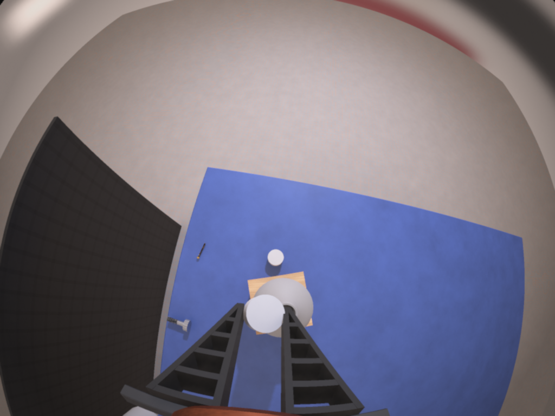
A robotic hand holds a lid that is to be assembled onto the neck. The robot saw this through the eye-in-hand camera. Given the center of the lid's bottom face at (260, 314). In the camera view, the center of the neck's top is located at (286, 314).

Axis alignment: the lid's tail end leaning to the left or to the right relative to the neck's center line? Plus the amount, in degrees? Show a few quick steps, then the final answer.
Leading end at (260, 314)
10 mm back along its center line: (264, 313)
If it were straight, that would be at (259, 316)
The difference has a component of 4.4 px to the right
At about 1.68 px/mm, that's 4.4 / 1.68 = 2.6 mm
Its tail end leans asin(2.6 / 10) = 15° that way, so its leading end points to the left
=> Right, 15°
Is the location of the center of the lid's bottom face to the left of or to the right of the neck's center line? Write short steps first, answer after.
Leading end at (260, 314), neck at (286, 314)
Gap along the axis ≈ 10.8 mm
Pushed straight on, it lands at (261, 311)
Its miss has a component of 24.9 px to the left
Scale that way ≈ 1.45 px/mm
Offset = 24.9 / 1.45 = 17.2 mm
=> Left
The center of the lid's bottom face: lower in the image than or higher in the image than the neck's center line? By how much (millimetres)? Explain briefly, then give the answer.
Leading end at (260, 314), neck at (286, 314)
Gap along the axis ≈ 10.8 mm
Pushed straight on, it lands at (261, 311)
Its miss has a component of 2.3 px toward the top of the picture
Scale that way ≈ 1.39 px/mm
Offset = 2.3 / 1.39 = 1.7 mm
=> Higher, 1.7 mm
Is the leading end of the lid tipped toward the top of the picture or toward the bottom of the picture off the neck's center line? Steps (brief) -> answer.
Leading end at (260, 314)
10 mm back along its center line: (264, 313)
If it were straight, that would be at (259, 316)
The difference has a component of 2.3 px toward the top of the picture
At about 1.6 px/mm, that's 2.3 / 1.6 = 1.4 mm
Its tail end leans asin(1.4 / 10) = 8° that way, so its leading end points toward the bottom of the picture
=> Down
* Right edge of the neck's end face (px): (297, 313)
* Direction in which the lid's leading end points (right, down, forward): [-0.30, 0.45, 0.84]
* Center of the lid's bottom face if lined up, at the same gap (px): (287, 316)
